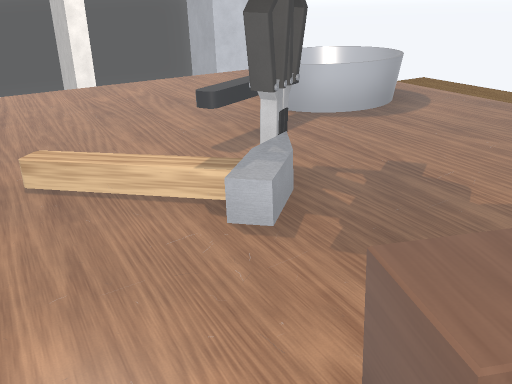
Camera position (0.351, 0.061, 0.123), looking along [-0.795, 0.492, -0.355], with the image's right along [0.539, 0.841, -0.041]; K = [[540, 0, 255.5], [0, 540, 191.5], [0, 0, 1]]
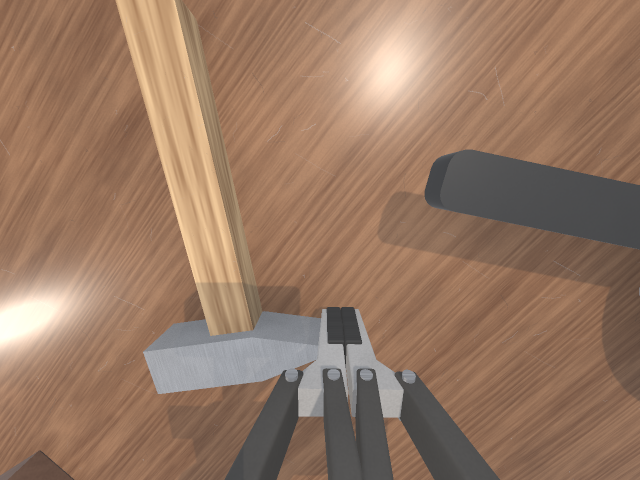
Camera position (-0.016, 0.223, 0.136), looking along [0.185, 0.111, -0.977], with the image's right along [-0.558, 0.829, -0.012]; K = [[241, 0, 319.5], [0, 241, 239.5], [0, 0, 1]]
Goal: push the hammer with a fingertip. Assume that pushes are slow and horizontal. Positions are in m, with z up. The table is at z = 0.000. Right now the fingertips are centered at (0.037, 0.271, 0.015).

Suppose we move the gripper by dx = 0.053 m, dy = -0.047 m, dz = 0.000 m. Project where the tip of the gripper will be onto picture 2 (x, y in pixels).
(219, 345)

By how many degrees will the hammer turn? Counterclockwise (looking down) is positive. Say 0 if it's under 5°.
-7
